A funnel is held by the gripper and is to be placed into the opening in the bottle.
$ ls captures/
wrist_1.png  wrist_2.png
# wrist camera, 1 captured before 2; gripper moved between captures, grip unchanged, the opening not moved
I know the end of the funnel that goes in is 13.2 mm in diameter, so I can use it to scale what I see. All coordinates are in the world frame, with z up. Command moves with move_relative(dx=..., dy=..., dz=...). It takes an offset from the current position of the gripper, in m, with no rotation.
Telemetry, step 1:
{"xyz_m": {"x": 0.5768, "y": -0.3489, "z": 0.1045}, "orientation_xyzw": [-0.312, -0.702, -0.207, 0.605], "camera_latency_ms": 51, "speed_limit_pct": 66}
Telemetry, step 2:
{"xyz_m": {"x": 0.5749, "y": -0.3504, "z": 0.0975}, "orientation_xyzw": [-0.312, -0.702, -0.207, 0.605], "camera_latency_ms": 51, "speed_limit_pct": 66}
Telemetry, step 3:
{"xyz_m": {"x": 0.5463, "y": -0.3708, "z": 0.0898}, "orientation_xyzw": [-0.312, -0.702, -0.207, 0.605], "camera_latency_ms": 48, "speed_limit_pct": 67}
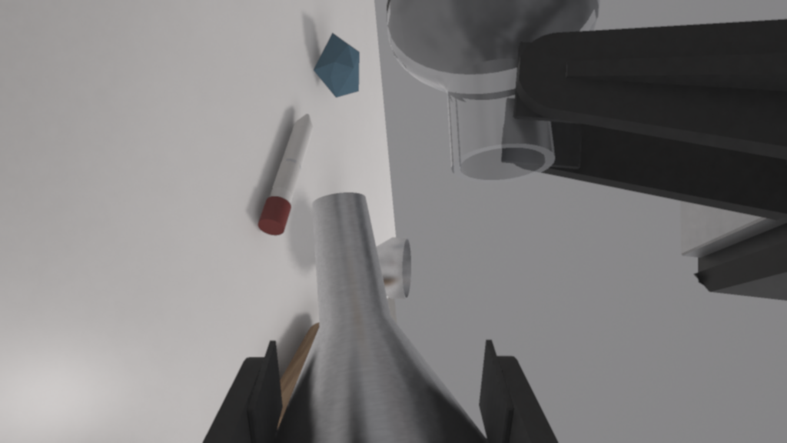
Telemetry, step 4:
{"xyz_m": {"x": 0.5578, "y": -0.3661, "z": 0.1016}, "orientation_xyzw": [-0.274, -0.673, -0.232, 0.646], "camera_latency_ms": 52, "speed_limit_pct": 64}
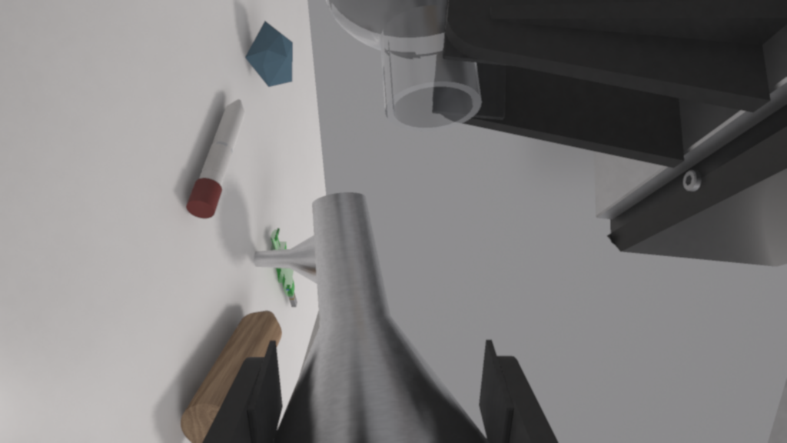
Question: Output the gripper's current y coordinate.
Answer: -0.3661
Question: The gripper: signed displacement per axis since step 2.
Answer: {"x": -0.0171, "y": -0.0157, "z": 0.0041}
